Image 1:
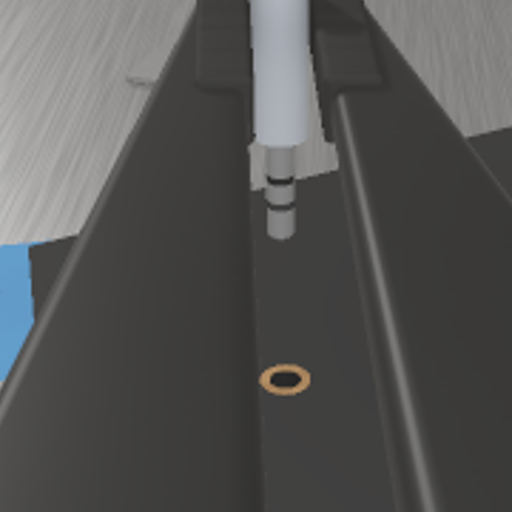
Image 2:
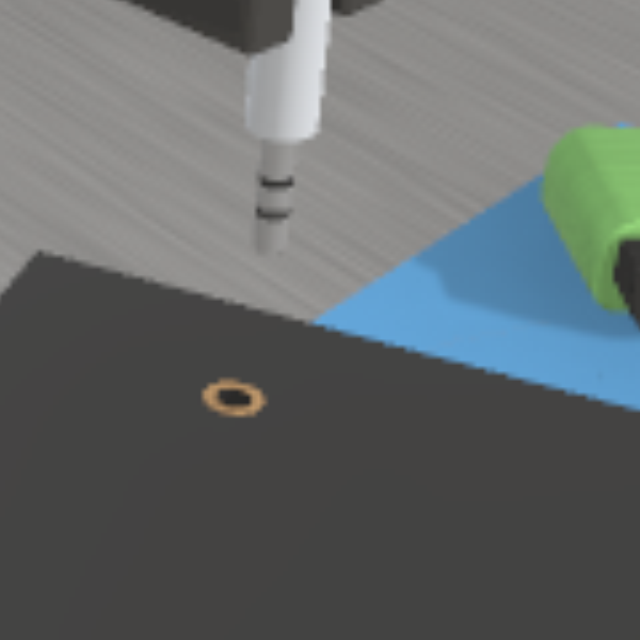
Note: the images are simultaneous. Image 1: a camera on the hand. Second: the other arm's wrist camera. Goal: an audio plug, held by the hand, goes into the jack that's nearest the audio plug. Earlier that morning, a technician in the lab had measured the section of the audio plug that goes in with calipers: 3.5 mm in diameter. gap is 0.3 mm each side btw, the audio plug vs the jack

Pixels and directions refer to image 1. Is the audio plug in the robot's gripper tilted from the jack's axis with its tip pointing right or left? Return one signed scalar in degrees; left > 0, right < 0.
1
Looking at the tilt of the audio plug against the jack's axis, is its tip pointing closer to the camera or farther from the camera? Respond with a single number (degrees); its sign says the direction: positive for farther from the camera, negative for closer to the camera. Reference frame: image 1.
2
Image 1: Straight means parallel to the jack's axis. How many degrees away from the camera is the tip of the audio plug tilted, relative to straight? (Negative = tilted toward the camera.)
2°
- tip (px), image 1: [280, 234]
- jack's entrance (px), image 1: [285, 379]
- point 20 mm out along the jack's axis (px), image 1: [280, 236]
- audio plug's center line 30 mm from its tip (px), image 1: [279, 12]
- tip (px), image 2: [268, 248]
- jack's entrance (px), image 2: [233, 398]
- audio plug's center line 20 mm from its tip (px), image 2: [286, 69]
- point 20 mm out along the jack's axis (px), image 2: [257, 234]
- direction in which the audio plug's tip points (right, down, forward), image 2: [-0.02, 0.81, 0.59]
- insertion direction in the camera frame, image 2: [-0.06, 0.80, 0.59]
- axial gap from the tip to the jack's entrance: 19.2 mm
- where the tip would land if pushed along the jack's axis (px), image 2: [245, 406]
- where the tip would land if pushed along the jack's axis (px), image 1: [285, 371]
